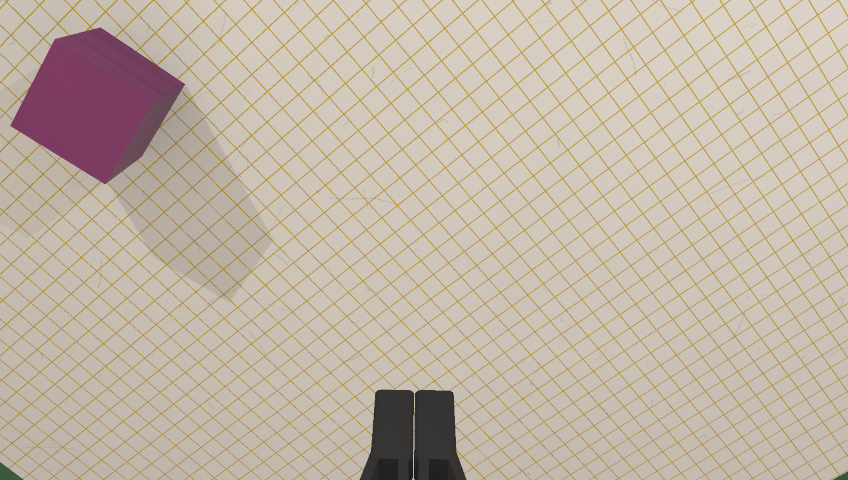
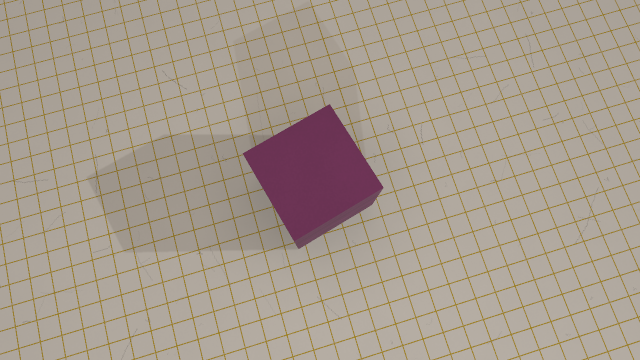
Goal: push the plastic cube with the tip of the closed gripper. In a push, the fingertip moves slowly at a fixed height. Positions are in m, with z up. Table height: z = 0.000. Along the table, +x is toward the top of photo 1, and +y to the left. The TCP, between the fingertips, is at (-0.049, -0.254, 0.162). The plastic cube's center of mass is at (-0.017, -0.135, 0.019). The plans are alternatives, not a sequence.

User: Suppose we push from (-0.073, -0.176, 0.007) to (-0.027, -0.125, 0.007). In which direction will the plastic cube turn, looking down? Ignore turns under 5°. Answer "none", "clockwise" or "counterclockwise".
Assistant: clockwise

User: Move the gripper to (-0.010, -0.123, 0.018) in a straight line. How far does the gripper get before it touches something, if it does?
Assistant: About 0.171 m

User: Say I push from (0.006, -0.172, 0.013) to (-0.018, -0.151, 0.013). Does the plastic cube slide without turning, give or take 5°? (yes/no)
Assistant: no

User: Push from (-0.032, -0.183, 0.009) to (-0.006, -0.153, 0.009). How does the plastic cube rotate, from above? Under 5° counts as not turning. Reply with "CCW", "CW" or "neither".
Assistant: CCW

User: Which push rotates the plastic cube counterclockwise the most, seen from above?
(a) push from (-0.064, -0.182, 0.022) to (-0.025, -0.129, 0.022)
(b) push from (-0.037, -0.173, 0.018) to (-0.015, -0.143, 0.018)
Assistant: (b)

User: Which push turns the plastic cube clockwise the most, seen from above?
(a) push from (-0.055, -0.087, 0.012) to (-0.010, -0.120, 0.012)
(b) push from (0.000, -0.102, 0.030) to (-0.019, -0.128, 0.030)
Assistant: (a)

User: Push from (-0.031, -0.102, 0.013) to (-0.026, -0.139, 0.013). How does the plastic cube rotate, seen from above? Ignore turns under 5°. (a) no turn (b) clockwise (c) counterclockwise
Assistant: c

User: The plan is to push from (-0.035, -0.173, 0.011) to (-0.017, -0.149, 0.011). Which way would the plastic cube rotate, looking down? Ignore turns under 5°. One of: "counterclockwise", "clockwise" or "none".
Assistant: counterclockwise

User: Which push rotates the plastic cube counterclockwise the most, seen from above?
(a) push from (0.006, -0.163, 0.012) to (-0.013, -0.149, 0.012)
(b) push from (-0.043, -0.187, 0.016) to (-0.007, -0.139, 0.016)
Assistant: (b)
